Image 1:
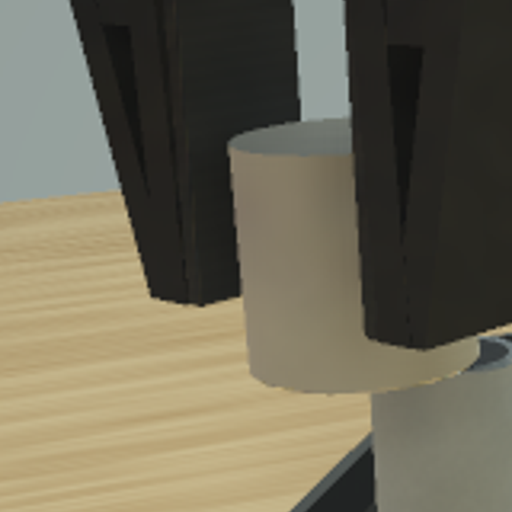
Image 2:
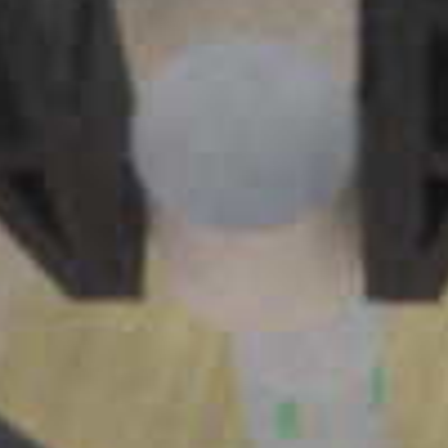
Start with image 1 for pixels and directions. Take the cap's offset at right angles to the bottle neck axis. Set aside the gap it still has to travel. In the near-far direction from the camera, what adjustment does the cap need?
Move it farther from the camera.
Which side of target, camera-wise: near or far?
Near.
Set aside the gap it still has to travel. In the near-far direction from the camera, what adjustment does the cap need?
Move it farther from the camera.
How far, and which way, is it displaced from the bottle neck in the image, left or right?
6.7 mm left
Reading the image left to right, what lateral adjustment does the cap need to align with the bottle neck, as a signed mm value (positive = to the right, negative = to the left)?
+6.7 mm
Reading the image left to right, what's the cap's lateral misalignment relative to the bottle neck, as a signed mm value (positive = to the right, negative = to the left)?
-6.7 mm
